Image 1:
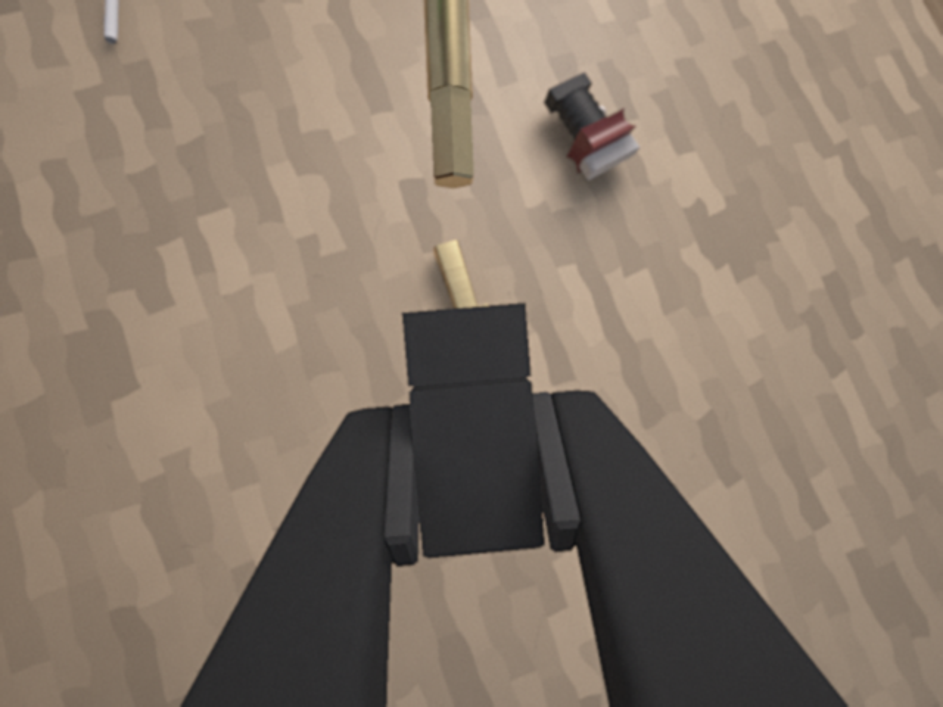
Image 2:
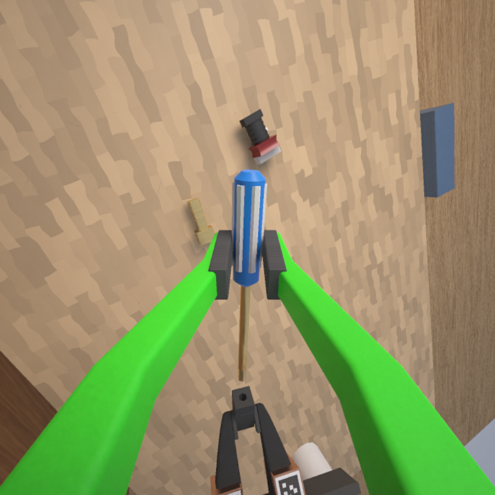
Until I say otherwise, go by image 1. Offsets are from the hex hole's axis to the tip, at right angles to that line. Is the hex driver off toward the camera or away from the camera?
away from the camera
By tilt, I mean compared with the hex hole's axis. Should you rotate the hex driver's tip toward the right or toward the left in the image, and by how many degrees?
Toward the right, 2.4°
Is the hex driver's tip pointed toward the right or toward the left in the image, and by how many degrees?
Toward the left, 2.4°
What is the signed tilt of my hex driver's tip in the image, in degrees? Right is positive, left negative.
-2.4°
